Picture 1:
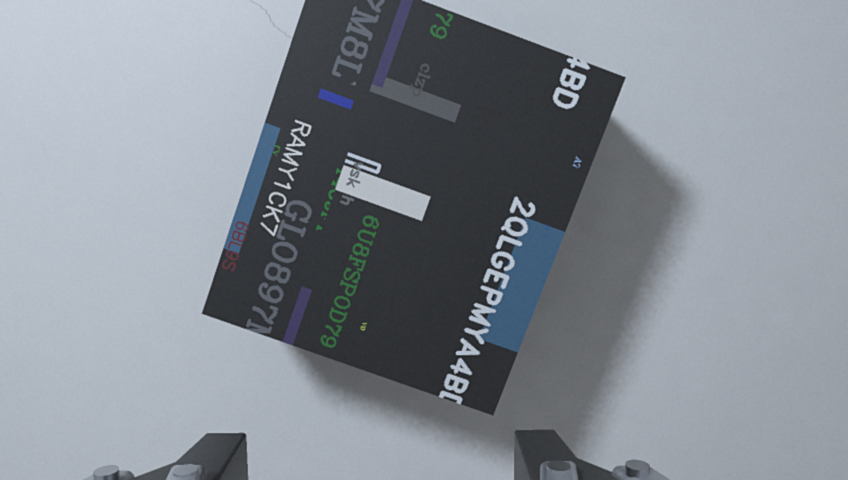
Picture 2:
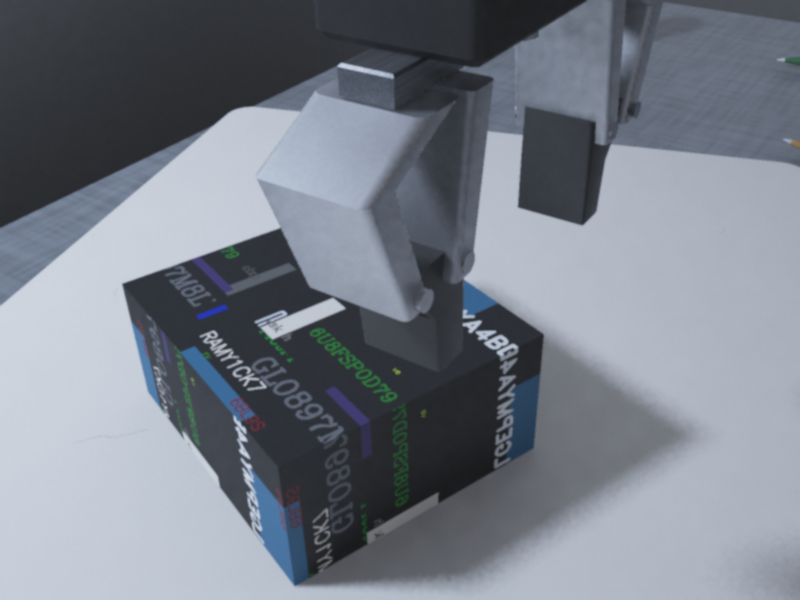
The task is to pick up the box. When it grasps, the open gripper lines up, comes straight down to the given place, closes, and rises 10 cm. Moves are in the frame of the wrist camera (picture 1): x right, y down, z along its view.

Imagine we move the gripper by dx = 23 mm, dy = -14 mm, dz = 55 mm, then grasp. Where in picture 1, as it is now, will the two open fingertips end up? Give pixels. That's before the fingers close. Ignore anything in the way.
[366, 367] and [563, 365]

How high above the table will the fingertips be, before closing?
26 mm

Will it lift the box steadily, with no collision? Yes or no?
No

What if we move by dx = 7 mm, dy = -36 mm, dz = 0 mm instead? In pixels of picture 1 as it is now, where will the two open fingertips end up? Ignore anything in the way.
[279, 315] and [545, 312]

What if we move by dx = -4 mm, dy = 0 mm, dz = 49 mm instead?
[277, 416] and [479, 414]
